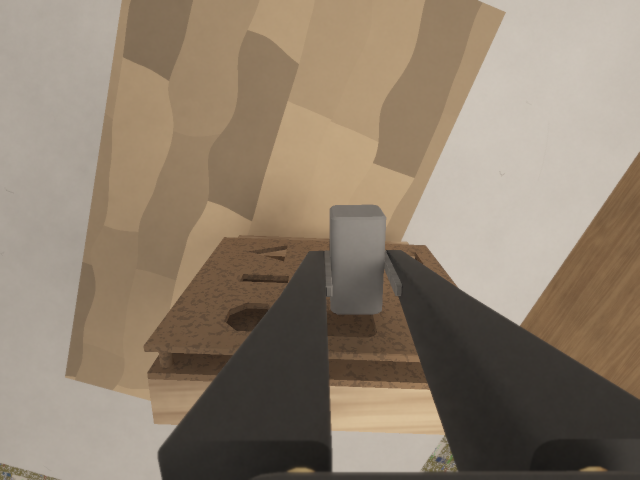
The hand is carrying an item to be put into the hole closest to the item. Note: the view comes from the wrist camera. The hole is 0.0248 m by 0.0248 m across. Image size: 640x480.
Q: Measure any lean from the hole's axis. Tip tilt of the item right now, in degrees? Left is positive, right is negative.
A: -3°
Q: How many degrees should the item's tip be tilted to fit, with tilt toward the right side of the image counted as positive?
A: -3°
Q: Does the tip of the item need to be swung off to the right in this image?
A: No.
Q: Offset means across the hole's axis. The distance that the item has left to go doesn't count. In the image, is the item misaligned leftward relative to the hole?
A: No
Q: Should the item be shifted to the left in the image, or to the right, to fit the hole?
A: It should be shifted to the left.
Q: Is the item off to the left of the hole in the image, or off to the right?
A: It's off to the right.
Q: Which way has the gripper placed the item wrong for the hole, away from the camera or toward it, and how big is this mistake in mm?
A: Away from the camera, 4.5 mm.
